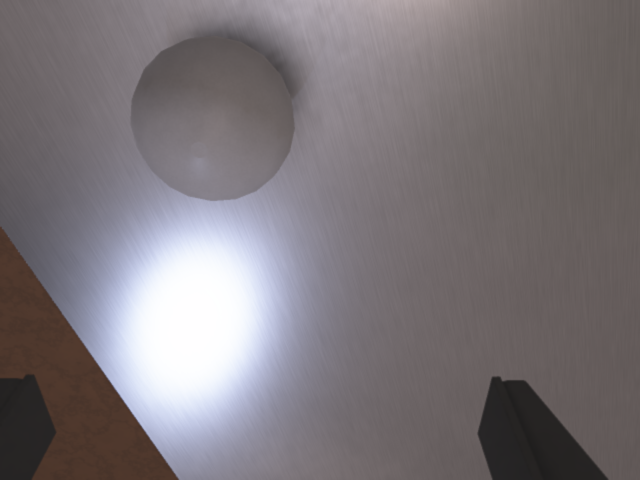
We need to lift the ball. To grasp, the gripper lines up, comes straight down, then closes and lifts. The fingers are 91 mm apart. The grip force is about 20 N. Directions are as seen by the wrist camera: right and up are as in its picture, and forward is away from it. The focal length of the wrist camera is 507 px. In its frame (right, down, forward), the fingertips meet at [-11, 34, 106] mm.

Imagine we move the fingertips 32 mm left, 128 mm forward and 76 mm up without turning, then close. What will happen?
It's held firmly, and lifts cleanly.
